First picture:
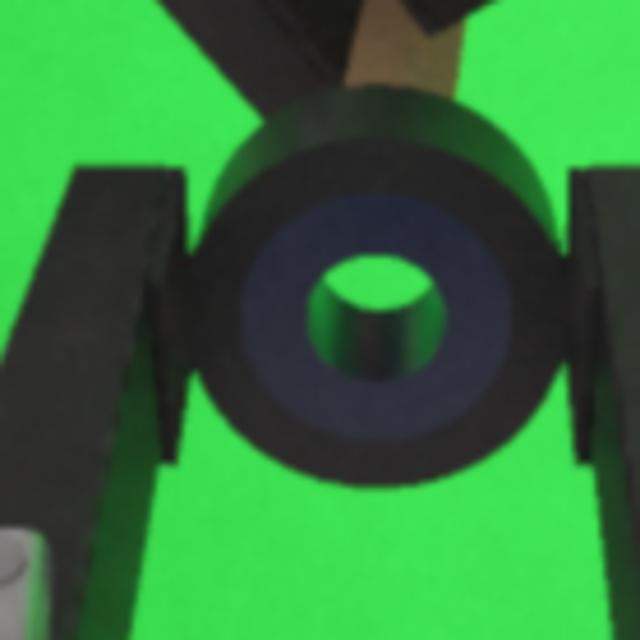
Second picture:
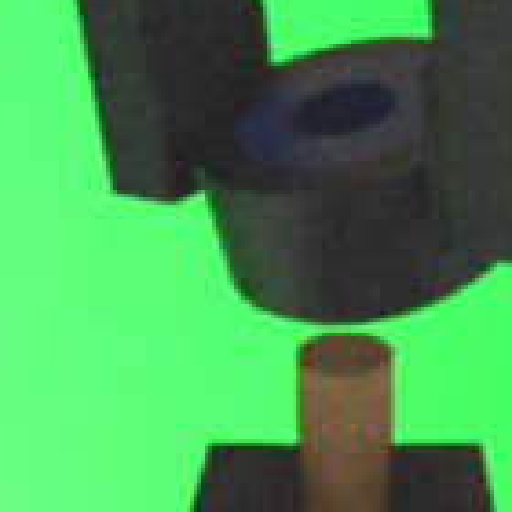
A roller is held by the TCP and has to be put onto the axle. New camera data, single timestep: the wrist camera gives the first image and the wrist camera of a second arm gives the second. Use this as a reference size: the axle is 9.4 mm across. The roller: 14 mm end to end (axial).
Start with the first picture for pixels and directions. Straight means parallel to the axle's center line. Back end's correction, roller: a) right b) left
b
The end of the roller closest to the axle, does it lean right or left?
It leans left.
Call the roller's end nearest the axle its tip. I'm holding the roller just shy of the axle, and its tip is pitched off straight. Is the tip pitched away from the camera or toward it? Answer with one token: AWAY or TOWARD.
AWAY
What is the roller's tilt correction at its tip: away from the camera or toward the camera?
The tip needs 14.5° toward the camera.
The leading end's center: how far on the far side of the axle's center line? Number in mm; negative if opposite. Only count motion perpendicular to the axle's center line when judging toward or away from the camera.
5.1
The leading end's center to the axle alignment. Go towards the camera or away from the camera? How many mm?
Towards, 5.1 mm
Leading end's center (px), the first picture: (379, 250)
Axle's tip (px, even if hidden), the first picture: (392, 133)
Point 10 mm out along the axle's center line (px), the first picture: (379, 200)
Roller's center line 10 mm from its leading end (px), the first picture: (377, 298)
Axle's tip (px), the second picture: (344, 352)
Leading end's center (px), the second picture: (376, 241)
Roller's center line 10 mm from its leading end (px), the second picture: (353, 148)
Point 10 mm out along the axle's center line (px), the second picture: (343, 253)
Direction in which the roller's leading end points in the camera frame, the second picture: [0.21, 0.88, 0.43]
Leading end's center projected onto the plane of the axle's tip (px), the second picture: (377, 332)
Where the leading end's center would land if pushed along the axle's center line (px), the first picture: (392, 185)
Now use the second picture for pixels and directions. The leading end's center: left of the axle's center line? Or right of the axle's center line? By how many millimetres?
Right, 3.1 mm
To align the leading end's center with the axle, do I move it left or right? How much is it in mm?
Left, 3.1 mm
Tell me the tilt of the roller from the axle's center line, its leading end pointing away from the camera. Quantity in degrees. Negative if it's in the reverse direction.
8.4
